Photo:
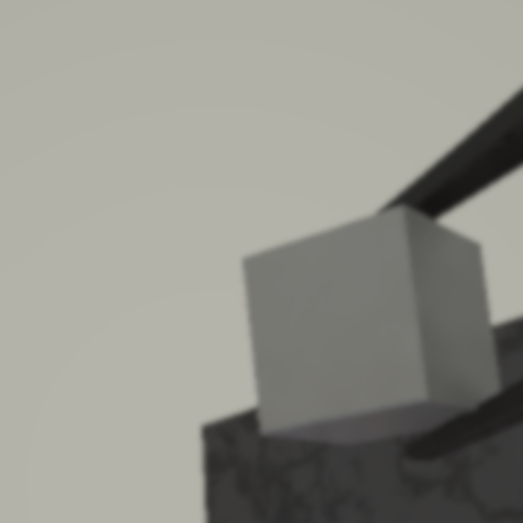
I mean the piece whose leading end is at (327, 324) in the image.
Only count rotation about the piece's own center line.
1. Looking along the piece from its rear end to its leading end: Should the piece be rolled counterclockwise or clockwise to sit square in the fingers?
clockwise
